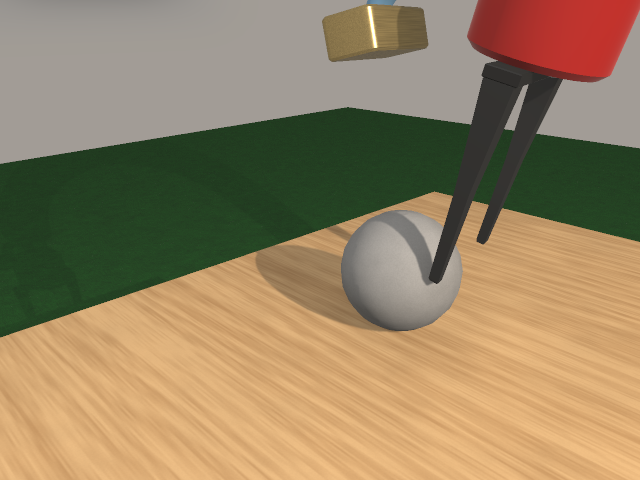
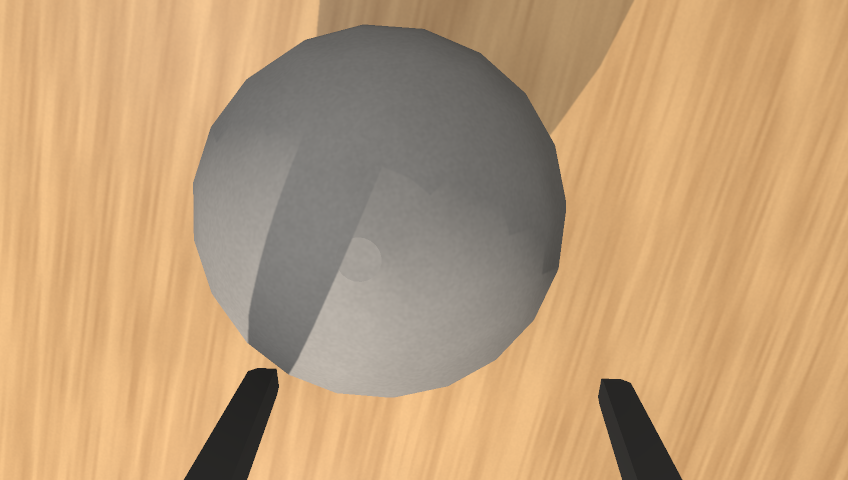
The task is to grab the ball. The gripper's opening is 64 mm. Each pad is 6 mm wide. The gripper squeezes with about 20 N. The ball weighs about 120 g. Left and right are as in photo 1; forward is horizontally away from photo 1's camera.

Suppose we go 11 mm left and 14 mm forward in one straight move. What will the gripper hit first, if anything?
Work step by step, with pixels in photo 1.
Path of the gripper's tip: (459, 260) to (435, 251)
Height above the table: 46 mm to 46 mm
After 3 mm, a finger hits the ball at (429, 276).
Answer: The ball
